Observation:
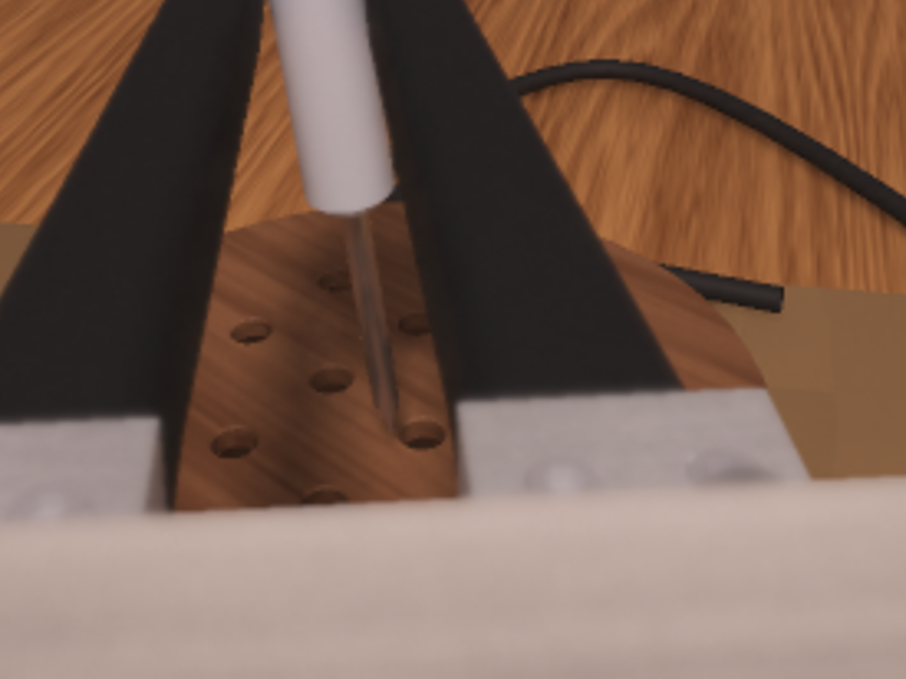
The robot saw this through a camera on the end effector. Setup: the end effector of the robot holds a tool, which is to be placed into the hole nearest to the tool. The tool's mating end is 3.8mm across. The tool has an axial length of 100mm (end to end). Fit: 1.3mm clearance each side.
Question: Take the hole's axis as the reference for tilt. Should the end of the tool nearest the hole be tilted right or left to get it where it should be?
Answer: left

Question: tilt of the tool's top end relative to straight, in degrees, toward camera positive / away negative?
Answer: +2°

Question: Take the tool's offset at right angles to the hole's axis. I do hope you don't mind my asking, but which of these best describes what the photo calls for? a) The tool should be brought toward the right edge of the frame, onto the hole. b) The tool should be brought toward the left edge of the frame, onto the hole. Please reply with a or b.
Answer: a

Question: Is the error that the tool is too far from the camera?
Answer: No

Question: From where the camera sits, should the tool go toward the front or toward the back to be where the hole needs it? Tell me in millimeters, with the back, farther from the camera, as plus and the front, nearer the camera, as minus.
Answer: +3.3 mm
